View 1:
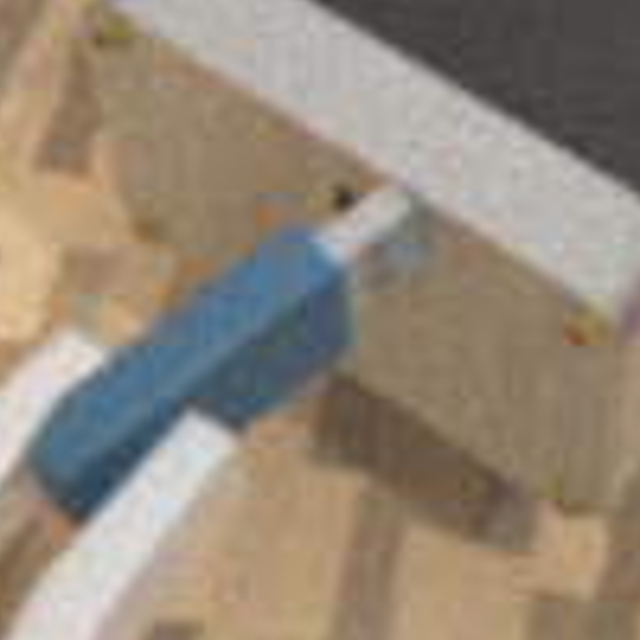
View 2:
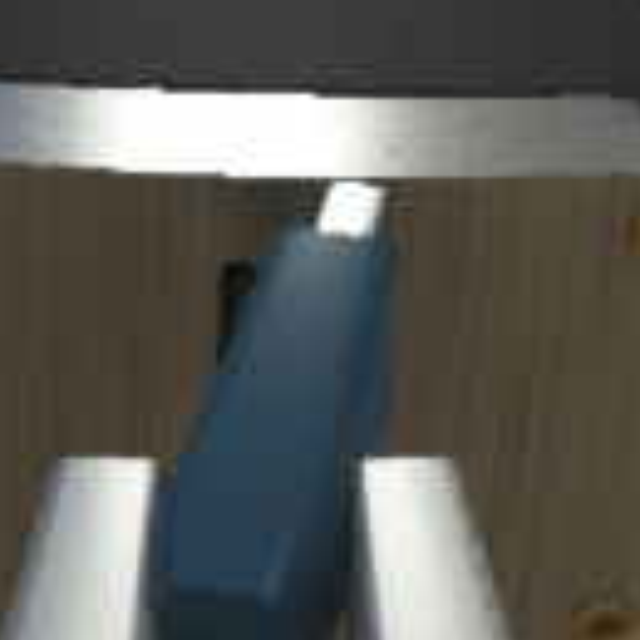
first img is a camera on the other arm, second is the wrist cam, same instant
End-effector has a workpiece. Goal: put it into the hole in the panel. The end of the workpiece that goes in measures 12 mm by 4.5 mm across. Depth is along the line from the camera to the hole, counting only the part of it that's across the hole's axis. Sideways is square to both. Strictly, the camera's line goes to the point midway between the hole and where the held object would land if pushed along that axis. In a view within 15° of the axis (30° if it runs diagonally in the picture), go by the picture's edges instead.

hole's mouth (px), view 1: [354, 222]
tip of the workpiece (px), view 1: [405, 222]
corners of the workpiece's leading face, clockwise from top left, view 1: [389, 179], [416, 204], [420, 264], [394, 240]
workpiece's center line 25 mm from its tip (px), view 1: [233, 353]
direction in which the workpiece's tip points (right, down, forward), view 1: [0.74, -0.57, 0.36]
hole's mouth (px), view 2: [250, 325]
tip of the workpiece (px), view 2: [358, 248]
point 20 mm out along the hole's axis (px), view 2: [250, 474]
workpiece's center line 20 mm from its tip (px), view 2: [313, 388]
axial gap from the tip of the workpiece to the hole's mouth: 1 mm
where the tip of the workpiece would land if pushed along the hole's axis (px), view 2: [357, 244]
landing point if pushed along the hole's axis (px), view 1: [408, 219]

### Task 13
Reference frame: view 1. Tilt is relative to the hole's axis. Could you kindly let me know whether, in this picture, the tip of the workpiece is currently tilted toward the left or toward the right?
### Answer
The tip is tilted toward the right.

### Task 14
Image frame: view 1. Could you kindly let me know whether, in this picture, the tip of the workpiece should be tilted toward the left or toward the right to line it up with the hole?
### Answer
The tip should be tilted toward the left.

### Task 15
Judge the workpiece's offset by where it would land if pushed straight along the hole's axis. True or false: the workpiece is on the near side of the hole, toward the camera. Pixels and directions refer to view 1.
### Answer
True

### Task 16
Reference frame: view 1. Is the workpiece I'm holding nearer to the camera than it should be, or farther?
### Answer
It's nearer than it should be.

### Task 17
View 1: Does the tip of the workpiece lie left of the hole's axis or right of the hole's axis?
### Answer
right

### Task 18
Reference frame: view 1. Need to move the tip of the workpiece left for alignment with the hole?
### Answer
yes

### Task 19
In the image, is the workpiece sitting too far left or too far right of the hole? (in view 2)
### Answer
Right
